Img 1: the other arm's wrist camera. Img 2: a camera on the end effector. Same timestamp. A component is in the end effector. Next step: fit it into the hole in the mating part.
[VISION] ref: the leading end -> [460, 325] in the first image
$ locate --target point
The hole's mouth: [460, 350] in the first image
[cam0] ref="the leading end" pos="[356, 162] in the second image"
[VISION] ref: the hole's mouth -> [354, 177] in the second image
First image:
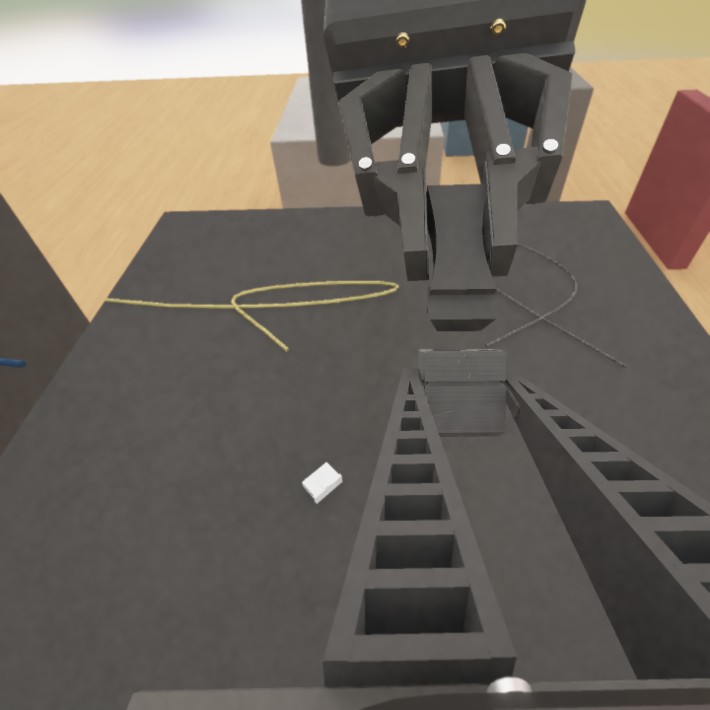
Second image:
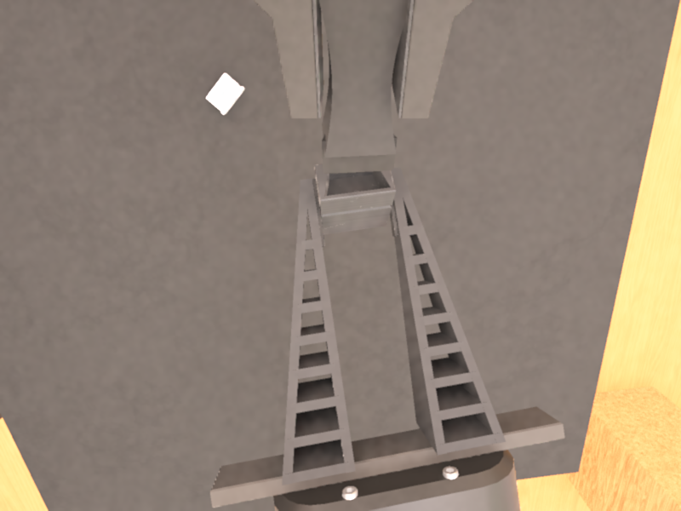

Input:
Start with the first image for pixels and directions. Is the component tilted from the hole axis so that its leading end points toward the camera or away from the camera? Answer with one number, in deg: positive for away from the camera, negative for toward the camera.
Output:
-20

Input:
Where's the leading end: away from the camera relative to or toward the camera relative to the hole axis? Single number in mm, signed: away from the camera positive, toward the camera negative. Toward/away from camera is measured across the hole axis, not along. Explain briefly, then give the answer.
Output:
The first image: leading end at [460, 325], hole at [460, 350]
The second image: leading end at [356, 162], hole at [354, 177]
Let g be the gap along the axis, d the offset away from the first image's camera, and s the offset to the right in the first image
s ≈ 0.1 mm
In the first image it looks 8.2 mm out along the axis: 1.0 g + 0.04 d = 8.2
In the second image it looks 4.7 mm out along the axis: 0.56 g + 0.83 d + 0.02 s = 4.7
Solving: g = 8.2 mm, d = 0.1 mm
So: 0.1

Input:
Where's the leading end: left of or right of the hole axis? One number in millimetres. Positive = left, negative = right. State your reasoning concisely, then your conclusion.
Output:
Leading end at [460, 325], hole at [460, 350]
Gap along the axis ≈ 8.2 mm
Pushed straight in, it lands at [460, 350]
Its miss has a component of 0.5 px right
Scale that way ≈ 3.08 px/mm
Offset = 0.5 / 3.08 = 0.2 mm
So: -0.2

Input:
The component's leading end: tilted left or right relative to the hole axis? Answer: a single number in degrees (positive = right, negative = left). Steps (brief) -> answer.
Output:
Leading end at [460, 325]
30 mm back along its center line: [456, 246]
If it were straight, that would be at [460, 234]
The difference has a component of 4.4 px left
At about 3.0 px/mm, that's 4.4 / 3.0 = 1.5 mm
Its tail end leans asin(1.5 / 30) = 3° that way, so its leading end points right
So: 3

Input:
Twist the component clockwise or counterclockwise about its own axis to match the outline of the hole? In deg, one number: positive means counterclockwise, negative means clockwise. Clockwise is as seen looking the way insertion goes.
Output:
5

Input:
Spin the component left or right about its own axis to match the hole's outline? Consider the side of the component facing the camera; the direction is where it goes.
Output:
right
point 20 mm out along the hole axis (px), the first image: [460, 289]
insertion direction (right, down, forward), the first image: [0.01, 1.00, 0.04]
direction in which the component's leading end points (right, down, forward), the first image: [-0.02, 0.95, -0.31]
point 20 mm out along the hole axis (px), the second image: [358, 138]
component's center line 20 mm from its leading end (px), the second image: [358, 102]
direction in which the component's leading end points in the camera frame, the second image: [0.00, 0.69, 0.72]
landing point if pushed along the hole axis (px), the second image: [355, 176]
